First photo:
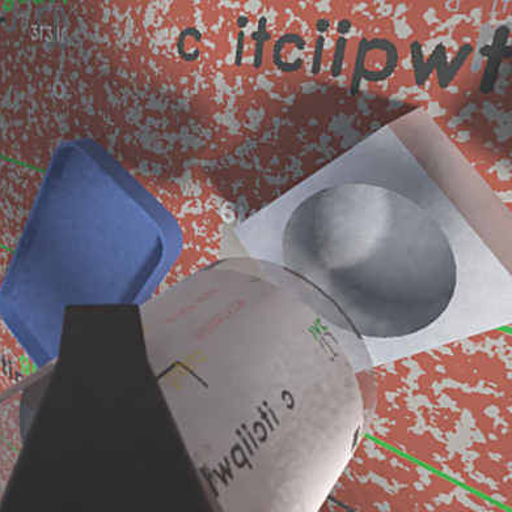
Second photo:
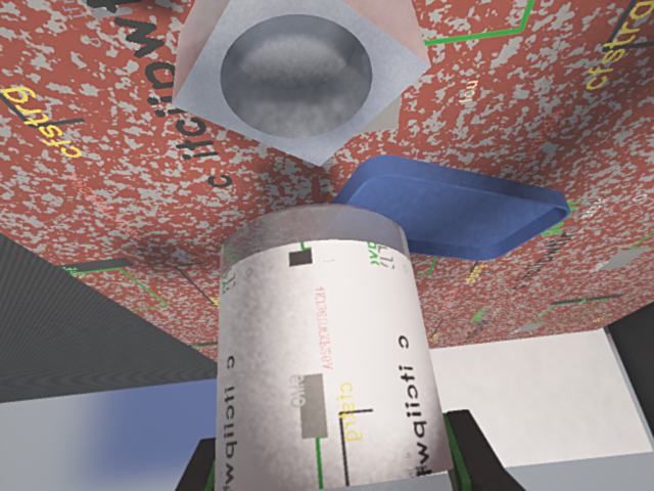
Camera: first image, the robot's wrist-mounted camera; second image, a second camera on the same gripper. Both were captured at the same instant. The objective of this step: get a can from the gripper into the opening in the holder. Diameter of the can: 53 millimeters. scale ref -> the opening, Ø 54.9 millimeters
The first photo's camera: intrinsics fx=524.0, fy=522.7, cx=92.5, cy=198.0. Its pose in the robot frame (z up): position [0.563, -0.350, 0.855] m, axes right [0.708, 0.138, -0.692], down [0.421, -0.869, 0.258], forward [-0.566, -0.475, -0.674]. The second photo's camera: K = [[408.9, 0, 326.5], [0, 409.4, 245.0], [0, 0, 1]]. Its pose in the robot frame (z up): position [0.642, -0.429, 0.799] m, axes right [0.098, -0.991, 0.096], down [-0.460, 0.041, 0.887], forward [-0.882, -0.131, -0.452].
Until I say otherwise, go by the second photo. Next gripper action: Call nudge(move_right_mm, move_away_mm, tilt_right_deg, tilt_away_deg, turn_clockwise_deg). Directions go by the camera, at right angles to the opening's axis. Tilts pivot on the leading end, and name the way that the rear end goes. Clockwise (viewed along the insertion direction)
nudge(-0.5, -0.2, 0, 0, 0)
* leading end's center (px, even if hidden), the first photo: (266, 353)
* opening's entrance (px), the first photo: (359, 262)
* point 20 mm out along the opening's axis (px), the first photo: (337, 283)
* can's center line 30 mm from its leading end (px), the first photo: (200, 416)
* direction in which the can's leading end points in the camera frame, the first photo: [0.69, -0.26, 0.67]
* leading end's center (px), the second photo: (314, 249)
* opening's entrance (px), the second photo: (297, 86)
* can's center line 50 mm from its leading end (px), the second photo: (331, 438)
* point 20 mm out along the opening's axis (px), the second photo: (301, 127)
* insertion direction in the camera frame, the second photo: [-0.10, -0.89, 0.45]
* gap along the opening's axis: 66.8 mm
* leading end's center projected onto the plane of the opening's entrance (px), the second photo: (299, 86)
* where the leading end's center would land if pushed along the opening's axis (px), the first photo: (358, 263)
